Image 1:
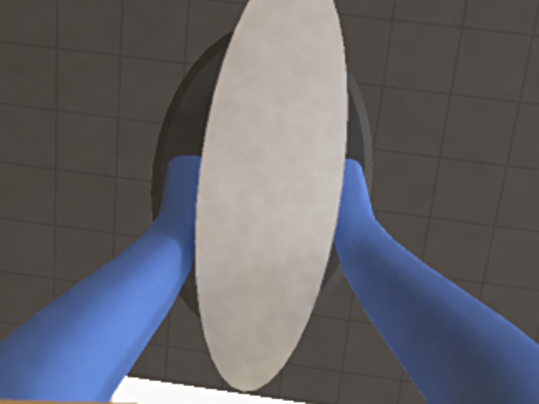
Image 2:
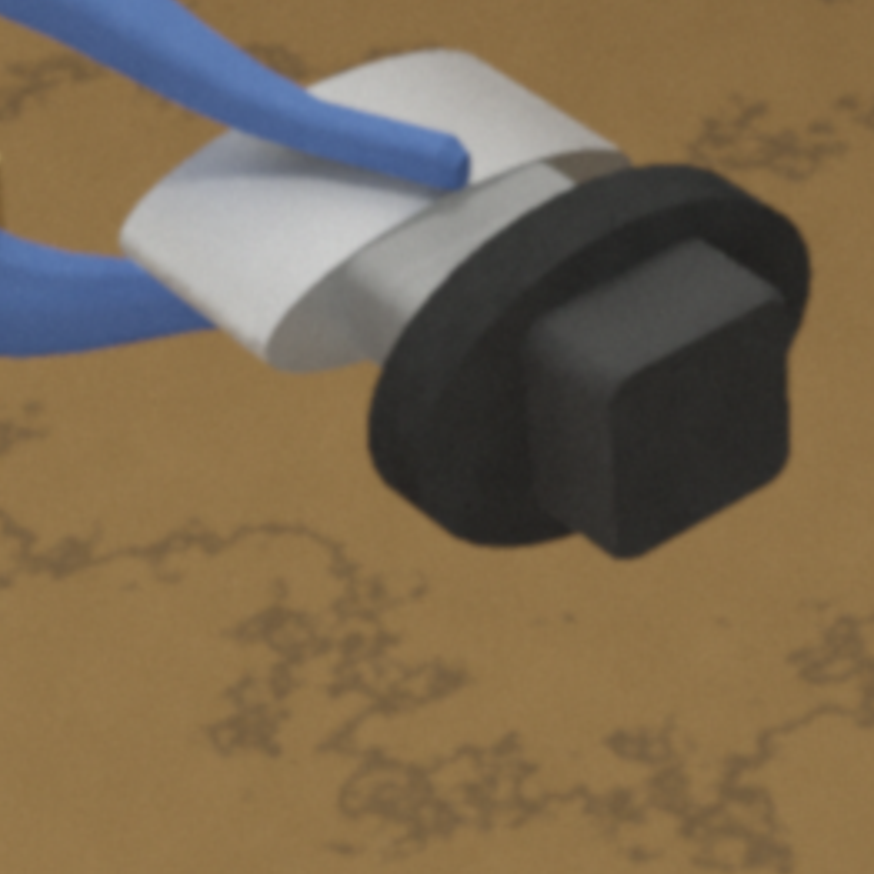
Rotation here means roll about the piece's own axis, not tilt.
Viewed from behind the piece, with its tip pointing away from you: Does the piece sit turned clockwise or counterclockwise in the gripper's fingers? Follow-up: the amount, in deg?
Clockwise, 6 deg
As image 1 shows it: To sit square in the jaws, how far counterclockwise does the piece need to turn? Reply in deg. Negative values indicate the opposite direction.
6
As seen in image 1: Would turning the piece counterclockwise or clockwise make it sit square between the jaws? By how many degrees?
Counterclockwise, 6 deg
